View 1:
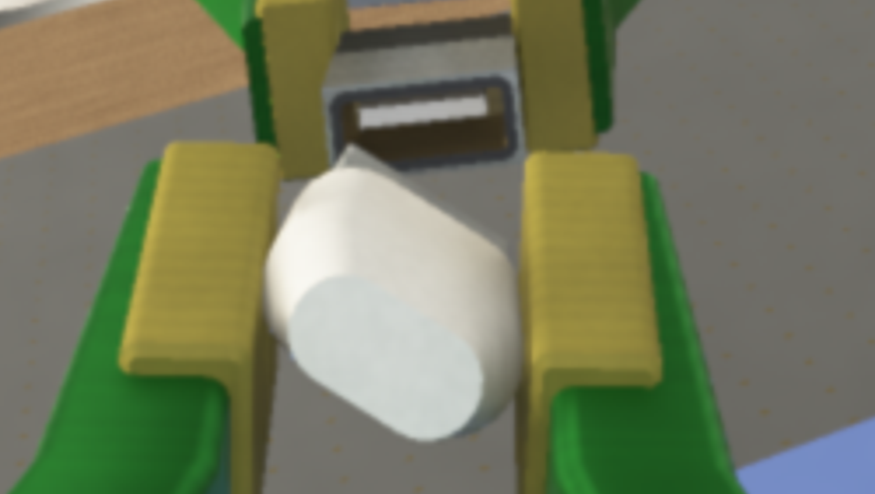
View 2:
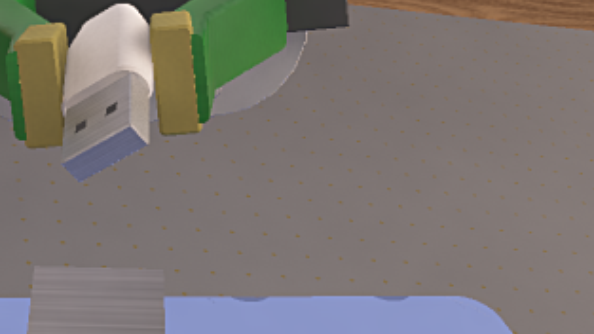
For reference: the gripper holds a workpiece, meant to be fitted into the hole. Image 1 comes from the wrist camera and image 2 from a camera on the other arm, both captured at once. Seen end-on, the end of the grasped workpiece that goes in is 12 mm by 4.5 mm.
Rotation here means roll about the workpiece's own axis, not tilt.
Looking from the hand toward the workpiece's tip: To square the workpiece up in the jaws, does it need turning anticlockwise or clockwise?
Anticlockwise
